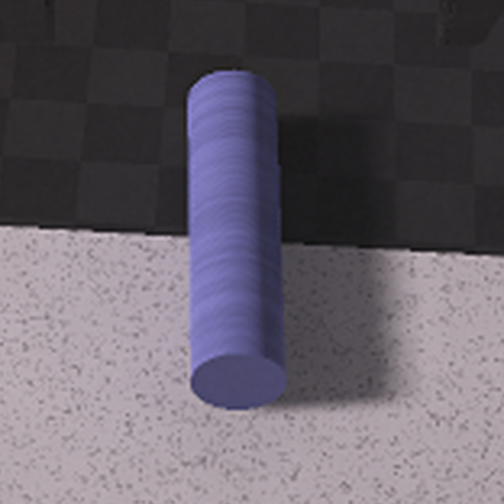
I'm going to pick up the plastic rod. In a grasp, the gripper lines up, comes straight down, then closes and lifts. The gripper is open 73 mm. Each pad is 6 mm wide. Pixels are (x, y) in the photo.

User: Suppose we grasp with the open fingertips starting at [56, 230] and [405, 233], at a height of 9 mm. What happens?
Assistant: It's held firmly, and lifts cleanly.
